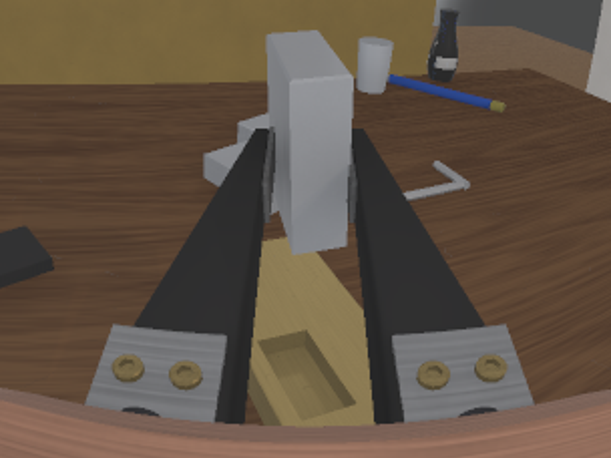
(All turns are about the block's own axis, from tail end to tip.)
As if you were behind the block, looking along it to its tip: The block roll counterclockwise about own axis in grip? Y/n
yes
